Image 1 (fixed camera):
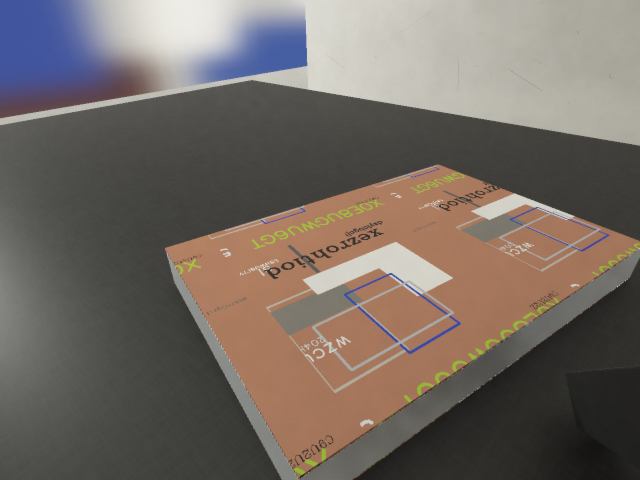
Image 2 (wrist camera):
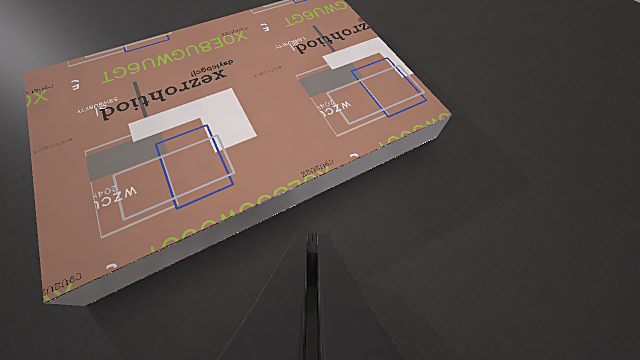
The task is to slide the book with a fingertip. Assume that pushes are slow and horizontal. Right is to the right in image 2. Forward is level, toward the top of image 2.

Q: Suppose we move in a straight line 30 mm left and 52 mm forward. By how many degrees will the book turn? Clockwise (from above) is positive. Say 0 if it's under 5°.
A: 0

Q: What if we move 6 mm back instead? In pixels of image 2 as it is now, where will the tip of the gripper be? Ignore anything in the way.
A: (312, 263)

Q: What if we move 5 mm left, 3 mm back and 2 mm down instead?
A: (302, 255)
